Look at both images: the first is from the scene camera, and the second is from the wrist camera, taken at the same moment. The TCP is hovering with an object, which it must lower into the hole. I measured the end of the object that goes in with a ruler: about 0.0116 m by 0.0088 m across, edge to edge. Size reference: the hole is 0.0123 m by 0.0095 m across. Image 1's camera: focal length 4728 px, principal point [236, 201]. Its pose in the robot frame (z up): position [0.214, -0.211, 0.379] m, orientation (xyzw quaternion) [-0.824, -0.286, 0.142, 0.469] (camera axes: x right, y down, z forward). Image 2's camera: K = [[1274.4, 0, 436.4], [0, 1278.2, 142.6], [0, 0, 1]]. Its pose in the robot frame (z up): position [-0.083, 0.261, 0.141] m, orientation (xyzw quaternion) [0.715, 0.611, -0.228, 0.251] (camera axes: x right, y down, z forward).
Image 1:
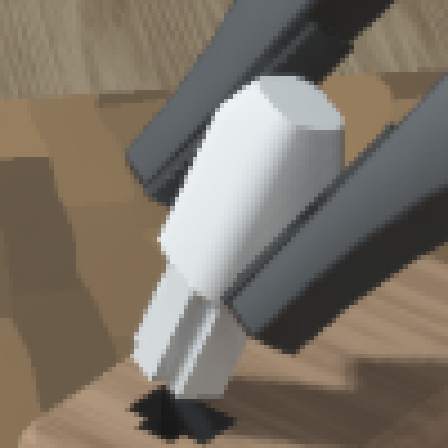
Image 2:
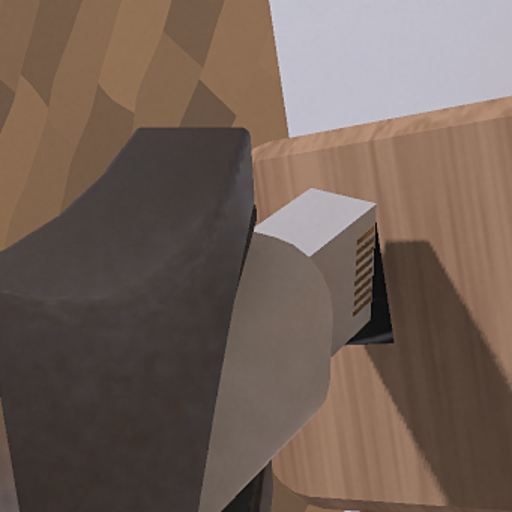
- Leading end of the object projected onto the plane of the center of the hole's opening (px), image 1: [176, 396]
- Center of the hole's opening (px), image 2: [356, 280]

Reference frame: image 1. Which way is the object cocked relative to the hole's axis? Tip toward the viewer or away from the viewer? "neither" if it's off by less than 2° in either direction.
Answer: neither

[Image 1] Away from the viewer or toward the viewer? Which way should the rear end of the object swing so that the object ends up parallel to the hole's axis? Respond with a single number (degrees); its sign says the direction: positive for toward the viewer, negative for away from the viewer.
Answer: 1
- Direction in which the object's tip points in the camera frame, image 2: [0.39, -0.30, 0.87]
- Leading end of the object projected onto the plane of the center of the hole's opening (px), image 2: [371, 247]

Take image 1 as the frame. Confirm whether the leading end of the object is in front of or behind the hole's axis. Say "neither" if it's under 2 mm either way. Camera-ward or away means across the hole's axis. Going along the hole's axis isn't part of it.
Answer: Behind

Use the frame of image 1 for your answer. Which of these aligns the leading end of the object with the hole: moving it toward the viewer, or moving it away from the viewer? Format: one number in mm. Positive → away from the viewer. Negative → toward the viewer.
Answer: -3.8

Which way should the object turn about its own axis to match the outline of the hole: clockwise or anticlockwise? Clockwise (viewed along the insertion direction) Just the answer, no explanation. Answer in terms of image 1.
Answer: Anticlockwise

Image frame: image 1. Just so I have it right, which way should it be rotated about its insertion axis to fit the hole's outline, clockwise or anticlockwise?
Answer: Anticlockwise
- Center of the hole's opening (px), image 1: [182, 414]
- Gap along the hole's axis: 4.0 mm

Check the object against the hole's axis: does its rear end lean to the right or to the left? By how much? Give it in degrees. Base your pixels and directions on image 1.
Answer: 20° right

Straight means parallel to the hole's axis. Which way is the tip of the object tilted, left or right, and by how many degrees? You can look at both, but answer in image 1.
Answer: Left, 20 degrees
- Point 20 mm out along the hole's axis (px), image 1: [187, 277]
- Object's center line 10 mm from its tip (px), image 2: [288, 297]
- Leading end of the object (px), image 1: [177, 369]
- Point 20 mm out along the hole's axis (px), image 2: [192, 319]
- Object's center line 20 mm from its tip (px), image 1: [236, 239]
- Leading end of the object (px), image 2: [342, 253]

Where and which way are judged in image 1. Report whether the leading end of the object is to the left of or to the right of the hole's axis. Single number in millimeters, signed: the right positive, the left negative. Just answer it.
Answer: -0.9

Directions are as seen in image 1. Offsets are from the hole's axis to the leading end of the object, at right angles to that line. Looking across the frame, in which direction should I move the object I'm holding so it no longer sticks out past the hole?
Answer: To the right.
